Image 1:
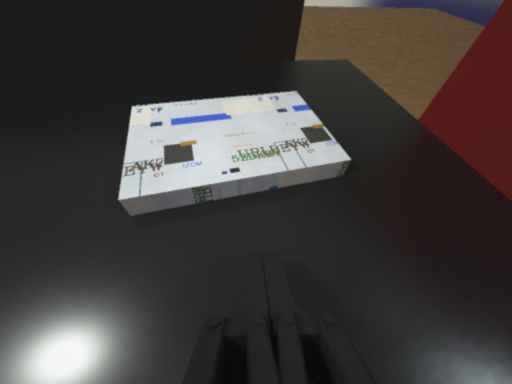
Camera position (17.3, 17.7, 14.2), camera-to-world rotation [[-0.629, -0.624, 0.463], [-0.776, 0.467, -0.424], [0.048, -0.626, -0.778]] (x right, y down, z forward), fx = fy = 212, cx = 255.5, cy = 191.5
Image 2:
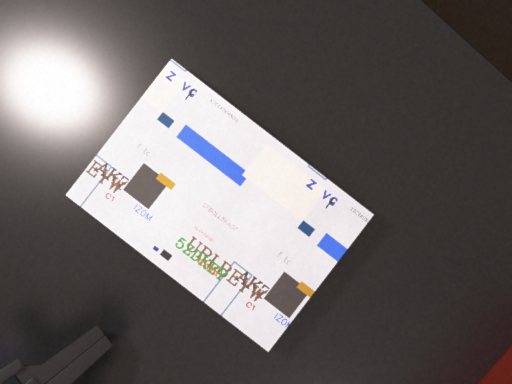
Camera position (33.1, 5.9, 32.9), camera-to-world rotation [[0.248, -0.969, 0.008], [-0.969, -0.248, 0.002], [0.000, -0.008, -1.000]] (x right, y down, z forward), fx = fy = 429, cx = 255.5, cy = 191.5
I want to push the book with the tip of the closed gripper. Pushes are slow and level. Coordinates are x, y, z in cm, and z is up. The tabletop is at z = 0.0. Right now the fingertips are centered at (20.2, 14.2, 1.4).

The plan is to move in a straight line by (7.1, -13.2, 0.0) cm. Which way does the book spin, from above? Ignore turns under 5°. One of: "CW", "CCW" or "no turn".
CCW
